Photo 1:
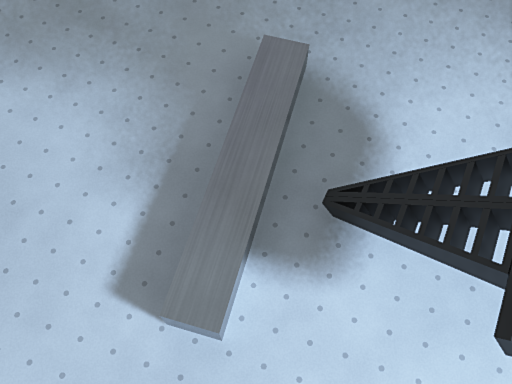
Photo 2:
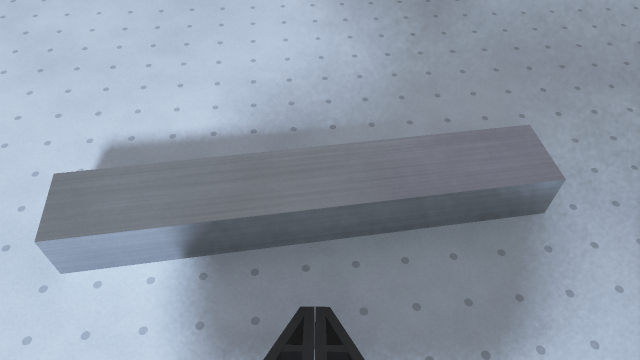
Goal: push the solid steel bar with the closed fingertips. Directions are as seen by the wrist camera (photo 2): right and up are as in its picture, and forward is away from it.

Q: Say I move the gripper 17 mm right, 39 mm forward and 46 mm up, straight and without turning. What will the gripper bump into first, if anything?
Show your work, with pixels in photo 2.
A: Path of the gripper's tip: (314, 326) to (361, 172)
Height above the table: 8 mm to 8 mm
After 33 mm, a finger hits the solid steel bar at (329, 218).
Answer: The solid steel bar
